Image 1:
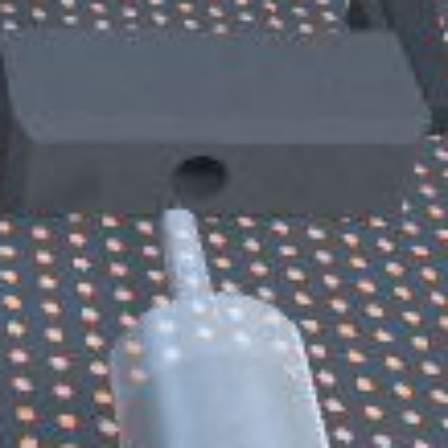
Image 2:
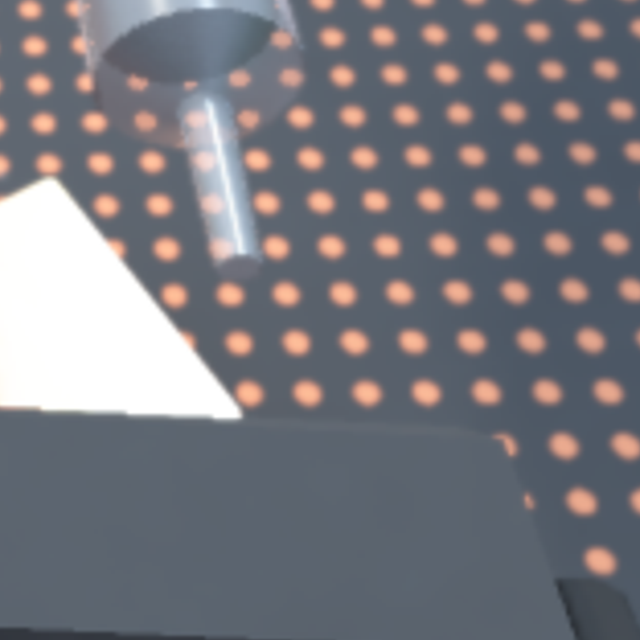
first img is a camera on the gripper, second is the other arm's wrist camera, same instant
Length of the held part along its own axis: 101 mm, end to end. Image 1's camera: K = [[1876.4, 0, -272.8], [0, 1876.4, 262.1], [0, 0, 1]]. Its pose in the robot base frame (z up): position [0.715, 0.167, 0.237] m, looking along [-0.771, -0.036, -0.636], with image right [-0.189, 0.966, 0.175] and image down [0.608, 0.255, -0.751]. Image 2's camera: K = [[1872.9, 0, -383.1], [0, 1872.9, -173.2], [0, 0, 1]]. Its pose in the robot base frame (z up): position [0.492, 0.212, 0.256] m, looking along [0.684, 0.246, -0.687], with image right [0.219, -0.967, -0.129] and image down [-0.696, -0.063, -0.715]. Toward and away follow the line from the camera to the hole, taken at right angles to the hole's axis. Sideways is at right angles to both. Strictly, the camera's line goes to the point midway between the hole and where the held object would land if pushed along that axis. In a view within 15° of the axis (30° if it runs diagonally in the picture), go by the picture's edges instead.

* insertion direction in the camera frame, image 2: [-0.03, 0.66, -0.75]

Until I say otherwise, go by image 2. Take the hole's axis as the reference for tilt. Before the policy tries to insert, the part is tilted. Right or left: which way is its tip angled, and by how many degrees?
Left, 1.5 degrees

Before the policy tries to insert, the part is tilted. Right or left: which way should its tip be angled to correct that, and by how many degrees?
Right, 1.5 degrees
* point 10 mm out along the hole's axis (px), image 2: (157, 324)
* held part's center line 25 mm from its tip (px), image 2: (182, 12)
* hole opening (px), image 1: (198, 179)
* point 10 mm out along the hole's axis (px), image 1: (218, 247)
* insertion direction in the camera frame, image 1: [0.00, -0.68, 0.74]

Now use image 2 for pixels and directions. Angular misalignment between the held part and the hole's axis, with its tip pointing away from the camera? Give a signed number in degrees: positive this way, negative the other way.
-1.5
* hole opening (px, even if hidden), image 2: (184, 451)

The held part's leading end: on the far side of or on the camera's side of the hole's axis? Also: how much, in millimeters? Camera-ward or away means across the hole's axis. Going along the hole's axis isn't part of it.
camera's side, 2.7 mm

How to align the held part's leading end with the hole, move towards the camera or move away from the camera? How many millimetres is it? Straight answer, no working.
away, 2.7 mm
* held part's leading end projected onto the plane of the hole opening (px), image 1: (155, 140)
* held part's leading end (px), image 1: (176, 221)
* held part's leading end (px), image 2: (239, 267)
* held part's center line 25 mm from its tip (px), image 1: (217, 424)
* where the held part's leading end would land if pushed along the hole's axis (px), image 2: (278, 416)

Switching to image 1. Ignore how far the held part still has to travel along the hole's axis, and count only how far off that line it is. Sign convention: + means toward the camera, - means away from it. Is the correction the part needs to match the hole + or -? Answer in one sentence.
The correction is -.

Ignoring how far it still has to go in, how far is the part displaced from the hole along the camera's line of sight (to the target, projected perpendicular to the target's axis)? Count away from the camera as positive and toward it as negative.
-6.3 mm
